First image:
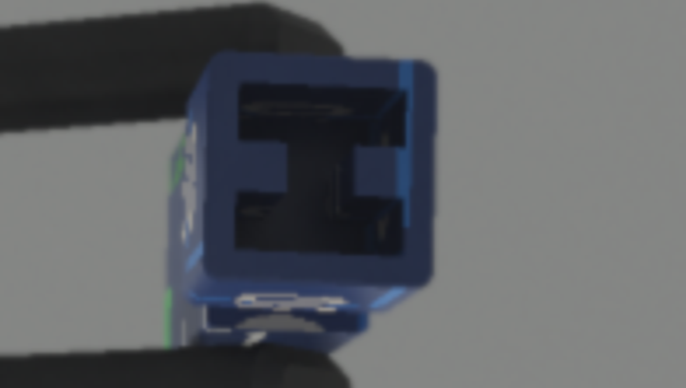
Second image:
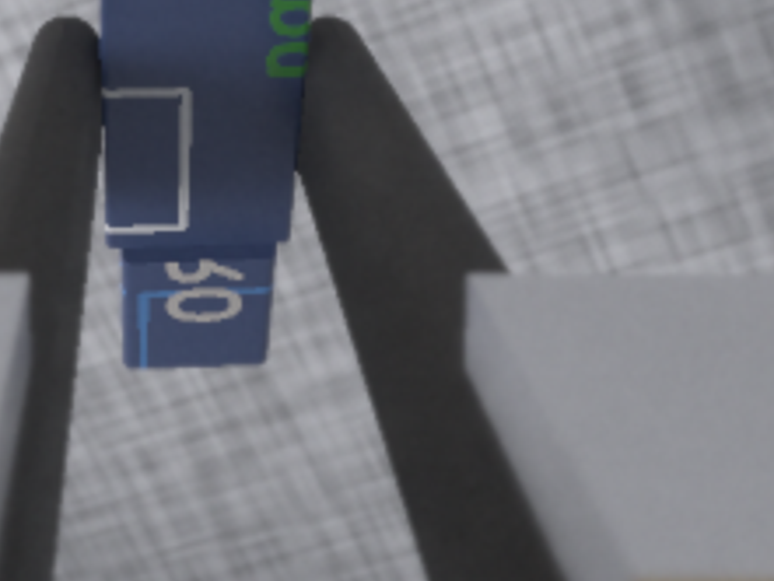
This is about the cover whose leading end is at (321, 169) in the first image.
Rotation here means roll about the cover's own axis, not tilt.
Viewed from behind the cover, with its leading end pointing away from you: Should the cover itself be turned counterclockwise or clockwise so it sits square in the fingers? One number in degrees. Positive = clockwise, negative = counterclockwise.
2
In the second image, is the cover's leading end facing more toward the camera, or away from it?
Away
